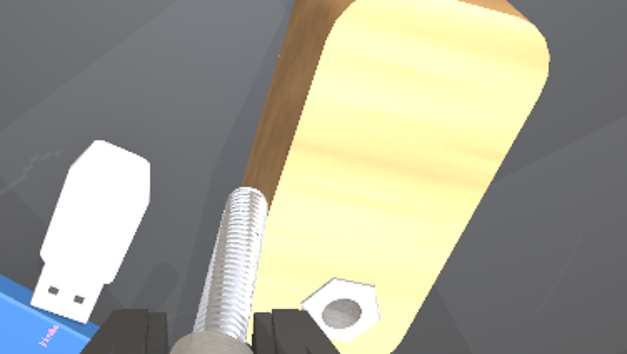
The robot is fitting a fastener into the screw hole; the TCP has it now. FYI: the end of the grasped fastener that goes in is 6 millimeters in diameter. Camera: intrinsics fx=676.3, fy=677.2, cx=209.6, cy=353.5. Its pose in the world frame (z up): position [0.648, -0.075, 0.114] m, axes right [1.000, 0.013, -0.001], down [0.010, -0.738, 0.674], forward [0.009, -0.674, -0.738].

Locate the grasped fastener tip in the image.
[247, 205]

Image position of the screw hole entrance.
[341, 314]

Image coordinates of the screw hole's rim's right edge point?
[361, 310]

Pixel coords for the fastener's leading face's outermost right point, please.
[267, 202]

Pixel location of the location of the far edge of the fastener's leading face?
[251, 223]

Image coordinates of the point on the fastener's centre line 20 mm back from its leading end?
[229, 291]

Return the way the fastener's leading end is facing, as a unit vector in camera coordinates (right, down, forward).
[0.15, -0.67, 0.73]

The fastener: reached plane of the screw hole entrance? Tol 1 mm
yes

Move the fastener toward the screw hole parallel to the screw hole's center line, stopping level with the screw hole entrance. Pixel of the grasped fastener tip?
[247, 203]

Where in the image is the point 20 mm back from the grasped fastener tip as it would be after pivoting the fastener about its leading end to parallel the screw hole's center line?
[254, 292]

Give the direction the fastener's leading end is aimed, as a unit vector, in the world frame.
[0.15, 0.00, -0.99]

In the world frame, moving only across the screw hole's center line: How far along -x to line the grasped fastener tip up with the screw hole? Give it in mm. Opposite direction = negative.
-16

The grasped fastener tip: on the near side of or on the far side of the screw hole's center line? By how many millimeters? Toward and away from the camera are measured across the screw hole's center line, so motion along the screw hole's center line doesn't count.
23 mm to the near side

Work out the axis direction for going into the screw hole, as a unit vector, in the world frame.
[0.00, 0.00, -1.00]

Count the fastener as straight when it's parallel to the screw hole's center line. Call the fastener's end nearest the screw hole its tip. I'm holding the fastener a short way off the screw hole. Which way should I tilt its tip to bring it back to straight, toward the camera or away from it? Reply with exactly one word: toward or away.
toward

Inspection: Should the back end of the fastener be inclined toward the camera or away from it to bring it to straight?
The back end should be inclined 2° away from the camera.

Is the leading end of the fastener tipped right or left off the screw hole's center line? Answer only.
right

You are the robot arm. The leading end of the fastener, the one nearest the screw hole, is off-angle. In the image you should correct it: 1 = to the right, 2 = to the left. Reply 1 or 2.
2

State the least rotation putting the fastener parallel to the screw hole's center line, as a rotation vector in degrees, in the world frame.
[0, 8, 0]
